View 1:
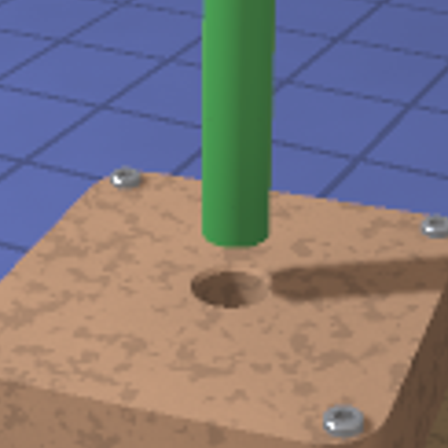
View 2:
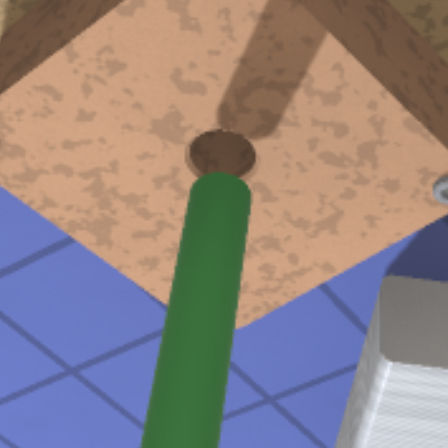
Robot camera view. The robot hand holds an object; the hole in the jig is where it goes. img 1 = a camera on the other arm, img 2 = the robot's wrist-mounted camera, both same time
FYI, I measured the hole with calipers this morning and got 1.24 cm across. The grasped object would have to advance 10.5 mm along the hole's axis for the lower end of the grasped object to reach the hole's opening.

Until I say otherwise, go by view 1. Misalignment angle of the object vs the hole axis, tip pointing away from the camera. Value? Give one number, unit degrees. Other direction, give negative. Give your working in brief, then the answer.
If it were straight, the object would be seen about 61° from end-on
It's seen about 62° from end-on
Its back end leans 62 - 61 = 1° farther from the camera, so its tip points closer to the camera
Answer: -1
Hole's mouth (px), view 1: [232, 285]
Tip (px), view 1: [235, 232]
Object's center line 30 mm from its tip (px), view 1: [238, 60]
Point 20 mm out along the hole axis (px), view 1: [230, 178]
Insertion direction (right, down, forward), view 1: [-0.03, 0.88, 0.47]
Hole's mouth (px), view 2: [222, 158]
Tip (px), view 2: [220, 195]
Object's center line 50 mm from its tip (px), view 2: [183, 423]
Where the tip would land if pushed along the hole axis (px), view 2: [227, 156]
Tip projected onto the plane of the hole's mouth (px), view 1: [236, 287]
